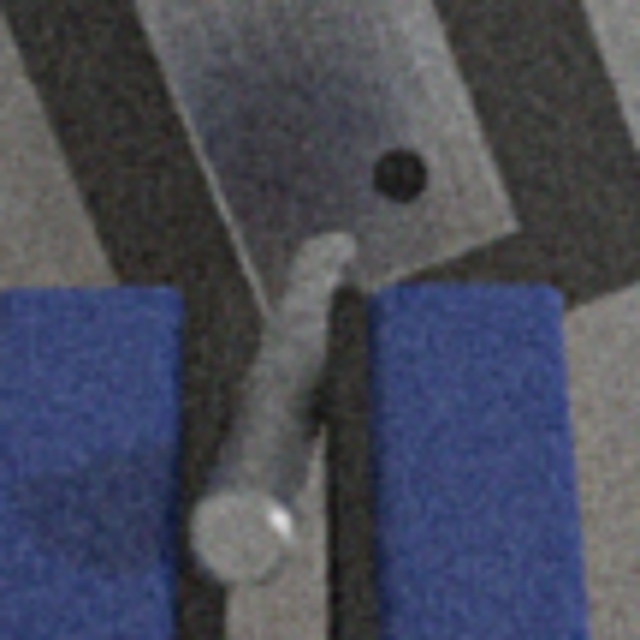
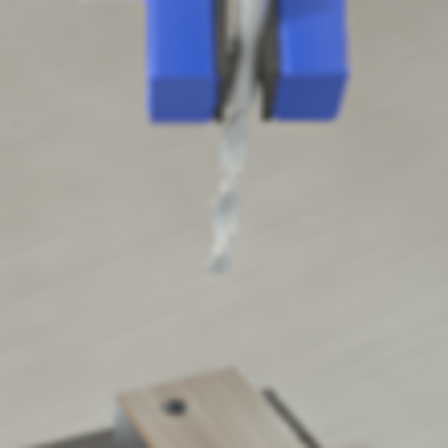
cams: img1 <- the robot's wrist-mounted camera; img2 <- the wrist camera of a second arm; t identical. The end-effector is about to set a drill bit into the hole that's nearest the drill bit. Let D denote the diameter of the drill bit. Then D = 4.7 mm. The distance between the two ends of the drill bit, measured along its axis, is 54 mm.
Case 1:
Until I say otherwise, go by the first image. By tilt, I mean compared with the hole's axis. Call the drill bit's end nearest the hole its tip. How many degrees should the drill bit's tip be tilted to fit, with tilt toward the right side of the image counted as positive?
-6.0°

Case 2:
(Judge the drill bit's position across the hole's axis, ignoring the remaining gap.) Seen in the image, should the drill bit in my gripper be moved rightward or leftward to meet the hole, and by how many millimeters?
Rightward, 7 mm
